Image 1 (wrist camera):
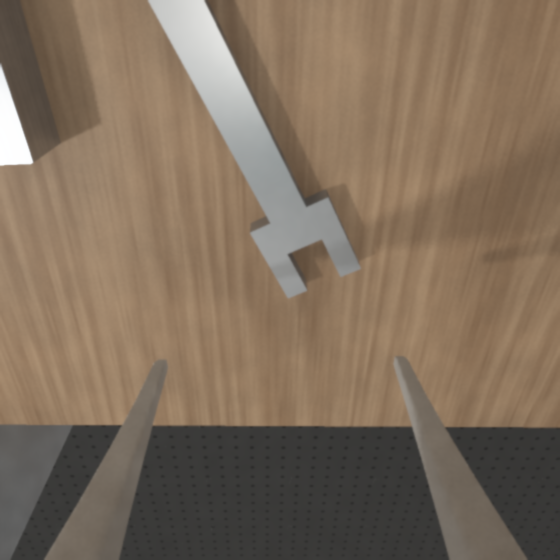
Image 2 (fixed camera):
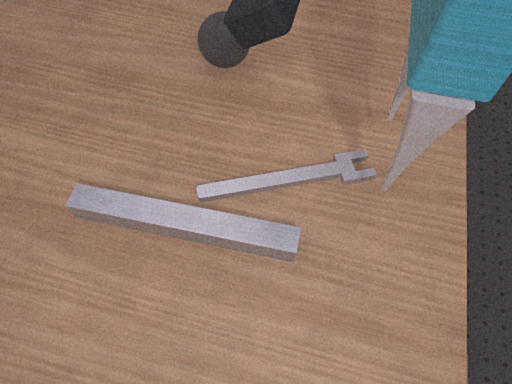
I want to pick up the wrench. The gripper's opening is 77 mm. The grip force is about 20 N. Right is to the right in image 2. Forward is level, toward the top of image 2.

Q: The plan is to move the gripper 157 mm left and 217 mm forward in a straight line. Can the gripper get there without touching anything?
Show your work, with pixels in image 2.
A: Path of the gripper's tip: [386, 152] to [222, 3]
Height above the table: 51 mm to 51 mm
After 235 mm, a finger hits the ball at [227, 38].
Answer: No.
